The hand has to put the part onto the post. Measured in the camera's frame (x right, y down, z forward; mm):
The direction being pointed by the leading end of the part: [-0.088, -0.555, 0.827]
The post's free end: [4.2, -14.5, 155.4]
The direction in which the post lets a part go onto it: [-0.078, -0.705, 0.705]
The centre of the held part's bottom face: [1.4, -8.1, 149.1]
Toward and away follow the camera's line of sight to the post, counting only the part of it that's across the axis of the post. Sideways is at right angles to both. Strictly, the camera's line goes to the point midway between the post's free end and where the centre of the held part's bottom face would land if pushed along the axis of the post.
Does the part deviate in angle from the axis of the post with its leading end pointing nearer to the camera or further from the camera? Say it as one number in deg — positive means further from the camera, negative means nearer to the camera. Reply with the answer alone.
11
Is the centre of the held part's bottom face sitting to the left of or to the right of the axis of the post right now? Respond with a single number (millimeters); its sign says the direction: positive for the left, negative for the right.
3
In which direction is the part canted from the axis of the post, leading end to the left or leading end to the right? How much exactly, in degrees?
2 degrees left
